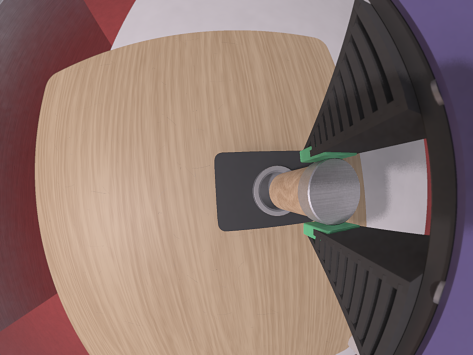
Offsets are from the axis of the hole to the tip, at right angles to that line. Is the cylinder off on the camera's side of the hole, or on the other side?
the camera's side
